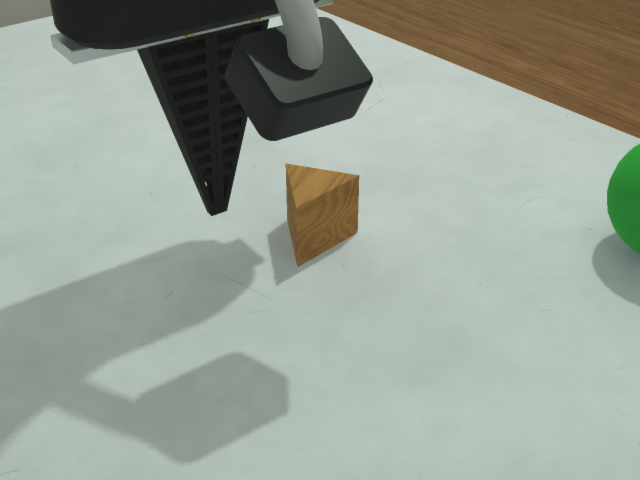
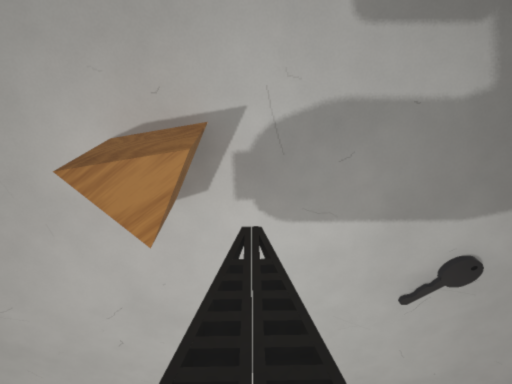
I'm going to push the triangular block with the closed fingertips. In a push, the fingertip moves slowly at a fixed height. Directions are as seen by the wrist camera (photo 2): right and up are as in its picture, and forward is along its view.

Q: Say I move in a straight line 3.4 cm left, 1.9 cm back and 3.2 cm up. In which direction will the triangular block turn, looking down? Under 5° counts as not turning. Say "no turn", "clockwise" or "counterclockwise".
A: counterclockwise

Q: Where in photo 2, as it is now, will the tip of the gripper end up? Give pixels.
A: [165, 158]
